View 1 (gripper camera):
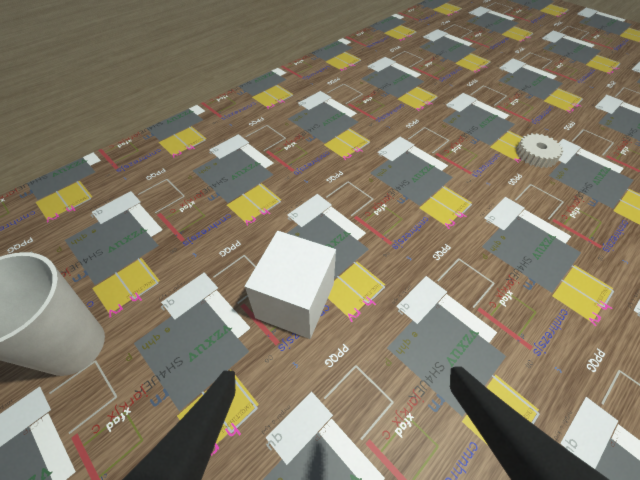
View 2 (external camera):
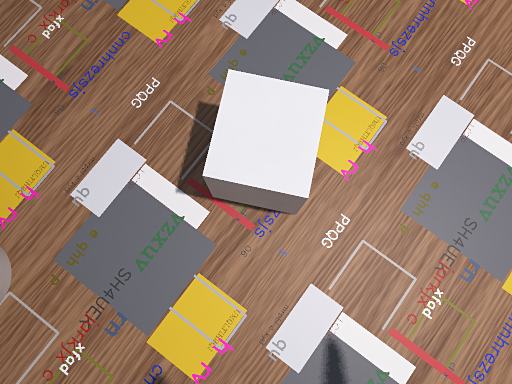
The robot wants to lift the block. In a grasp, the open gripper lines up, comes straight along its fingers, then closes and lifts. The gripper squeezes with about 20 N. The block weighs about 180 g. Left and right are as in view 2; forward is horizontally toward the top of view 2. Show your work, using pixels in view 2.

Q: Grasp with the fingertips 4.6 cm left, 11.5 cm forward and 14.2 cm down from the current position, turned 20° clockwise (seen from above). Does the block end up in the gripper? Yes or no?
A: Open fingertips: (206, 136) and (340, 159)
Their height above the table: 2.8 cm
Way in: clear.
The fingers overlap it by 4.6 cm from their tips.
Width at the pads: 5.5 cm
Once gripped, the pads press on it head-on.
Weight: about 180 g
Center of mass: (265, 148)
The pads can hold that.
Answer: Yes
